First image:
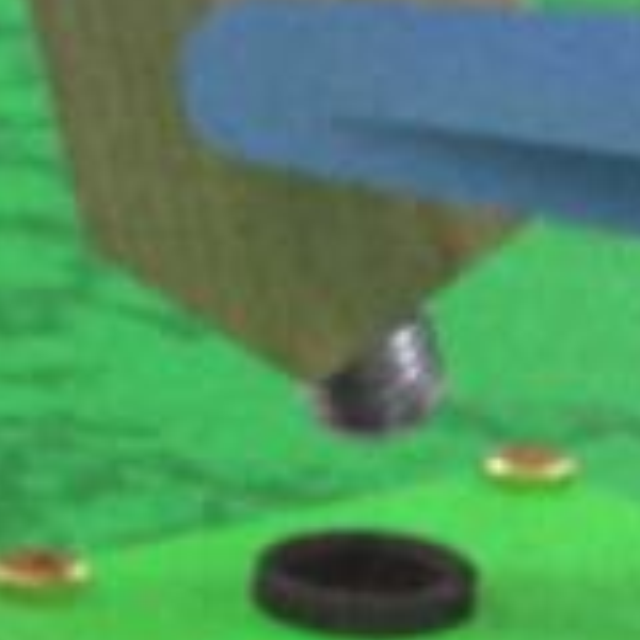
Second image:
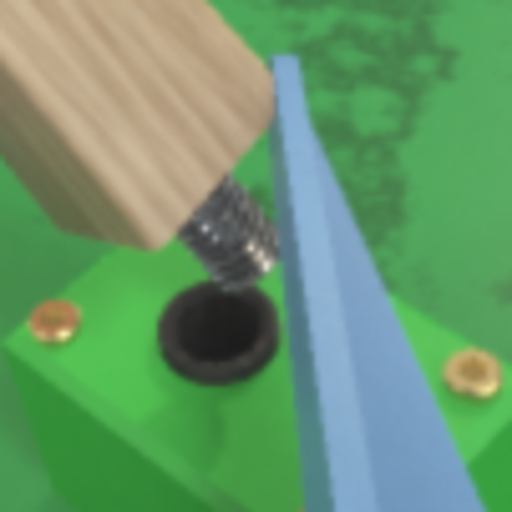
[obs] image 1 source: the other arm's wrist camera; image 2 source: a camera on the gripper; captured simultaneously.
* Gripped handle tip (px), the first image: (377, 396)
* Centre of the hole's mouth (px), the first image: (365, 562)
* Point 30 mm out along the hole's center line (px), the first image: (382, 122)
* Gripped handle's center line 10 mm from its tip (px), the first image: (347, 287)
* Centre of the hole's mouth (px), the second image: (217, 322)
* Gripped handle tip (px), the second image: (252, 263)
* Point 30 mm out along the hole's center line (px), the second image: (180, 145)
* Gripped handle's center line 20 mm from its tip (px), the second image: (152, 142)
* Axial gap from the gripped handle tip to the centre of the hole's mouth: 0.99 cm
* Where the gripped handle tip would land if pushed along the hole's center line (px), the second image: (262, 317)
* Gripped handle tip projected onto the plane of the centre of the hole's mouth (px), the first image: (371, 535)

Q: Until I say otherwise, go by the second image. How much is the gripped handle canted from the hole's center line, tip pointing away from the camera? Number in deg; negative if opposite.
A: -15.5

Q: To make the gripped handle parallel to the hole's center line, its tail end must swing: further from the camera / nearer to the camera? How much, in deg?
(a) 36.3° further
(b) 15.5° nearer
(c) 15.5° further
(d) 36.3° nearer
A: b

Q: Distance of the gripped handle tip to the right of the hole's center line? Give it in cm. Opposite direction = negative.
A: +0.55

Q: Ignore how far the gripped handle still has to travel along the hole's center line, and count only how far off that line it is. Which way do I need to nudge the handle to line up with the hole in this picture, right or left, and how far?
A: Left, 5.5 mm

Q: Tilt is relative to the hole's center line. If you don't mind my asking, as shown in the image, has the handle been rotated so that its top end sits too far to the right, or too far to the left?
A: Its top end sits 25.7° too far to the left.

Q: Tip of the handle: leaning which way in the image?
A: Right

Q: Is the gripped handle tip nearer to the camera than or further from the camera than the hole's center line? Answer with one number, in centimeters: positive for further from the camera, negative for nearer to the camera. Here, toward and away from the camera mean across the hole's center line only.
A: -0.05

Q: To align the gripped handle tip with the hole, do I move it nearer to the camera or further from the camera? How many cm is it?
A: 0.05 cm further
